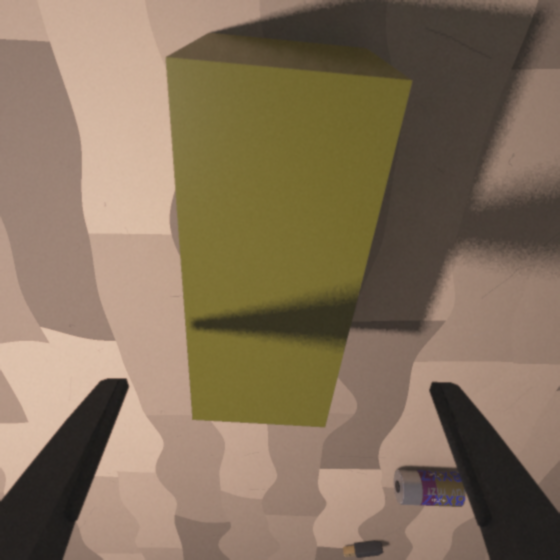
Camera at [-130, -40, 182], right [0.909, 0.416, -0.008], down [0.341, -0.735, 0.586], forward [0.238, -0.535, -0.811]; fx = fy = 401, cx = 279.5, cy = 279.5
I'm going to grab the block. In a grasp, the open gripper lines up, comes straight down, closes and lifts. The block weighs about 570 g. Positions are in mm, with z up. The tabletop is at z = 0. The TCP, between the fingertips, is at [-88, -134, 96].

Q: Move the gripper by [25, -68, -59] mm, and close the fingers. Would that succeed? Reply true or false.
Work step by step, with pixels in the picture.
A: Open fingertips: [180, 384] and [358, 386]
Their height above the table: 38 mm
Way in: clear.
Between the pads: nothing. They close 7 mm to the side of it.
Answer: false

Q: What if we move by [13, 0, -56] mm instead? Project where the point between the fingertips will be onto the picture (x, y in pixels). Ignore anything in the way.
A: [306, 290]

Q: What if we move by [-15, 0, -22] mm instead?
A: [242, 322]
